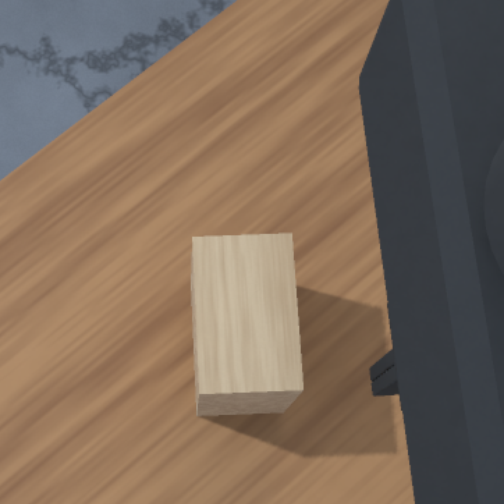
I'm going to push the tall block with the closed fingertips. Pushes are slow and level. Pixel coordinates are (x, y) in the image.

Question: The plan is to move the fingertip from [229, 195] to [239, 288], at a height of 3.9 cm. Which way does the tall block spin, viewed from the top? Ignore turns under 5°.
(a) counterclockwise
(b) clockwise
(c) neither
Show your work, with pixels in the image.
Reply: In the image, it goes mostly down.
The center of mass is at [241, 330]. Projected to the push's height, it's at [242, 326].
The push's line passes through the center of mass.
Pushing down, through the center of mass, slides it with almost no turn.
Answer: c
